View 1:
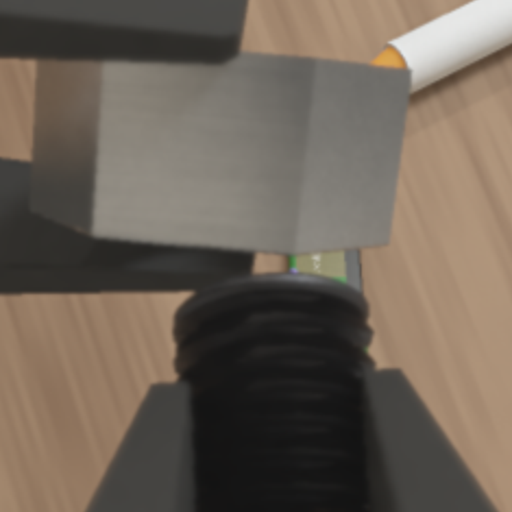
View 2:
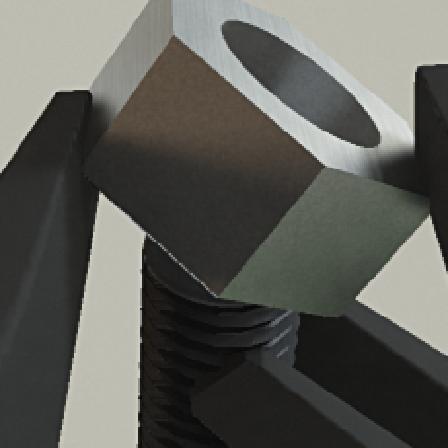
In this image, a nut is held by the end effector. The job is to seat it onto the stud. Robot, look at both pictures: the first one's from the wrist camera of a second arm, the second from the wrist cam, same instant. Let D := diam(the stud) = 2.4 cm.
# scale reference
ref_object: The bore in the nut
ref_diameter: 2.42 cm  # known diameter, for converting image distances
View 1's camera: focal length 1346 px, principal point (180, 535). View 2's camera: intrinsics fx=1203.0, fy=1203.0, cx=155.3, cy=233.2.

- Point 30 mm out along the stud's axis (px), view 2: (239, 61)
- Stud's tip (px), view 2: (225, 244)

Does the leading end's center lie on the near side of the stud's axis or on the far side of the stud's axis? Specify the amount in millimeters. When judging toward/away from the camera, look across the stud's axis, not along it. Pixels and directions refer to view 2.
Near side, 7 mm
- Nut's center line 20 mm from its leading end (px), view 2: (300, 85)
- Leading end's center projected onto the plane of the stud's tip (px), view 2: (202, 277)

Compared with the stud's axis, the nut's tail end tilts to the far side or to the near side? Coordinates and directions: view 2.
Far side

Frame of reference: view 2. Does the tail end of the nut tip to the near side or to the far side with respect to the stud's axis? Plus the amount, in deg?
Far side, 12 deg
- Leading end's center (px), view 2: (207, 204)
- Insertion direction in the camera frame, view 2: [-0.02, 0.77, 0.64]
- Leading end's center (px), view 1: (207, 228)
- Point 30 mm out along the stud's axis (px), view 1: (258, 84)
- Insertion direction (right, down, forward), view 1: [0.03, 0.97, -0.24]
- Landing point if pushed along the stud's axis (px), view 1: (211, 325)
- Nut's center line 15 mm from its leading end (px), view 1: (218, 100)
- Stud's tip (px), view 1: (270, 311)

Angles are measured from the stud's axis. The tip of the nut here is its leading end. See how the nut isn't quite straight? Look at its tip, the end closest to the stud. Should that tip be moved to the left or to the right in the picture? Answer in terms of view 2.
Right

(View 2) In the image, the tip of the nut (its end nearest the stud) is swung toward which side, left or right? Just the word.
left
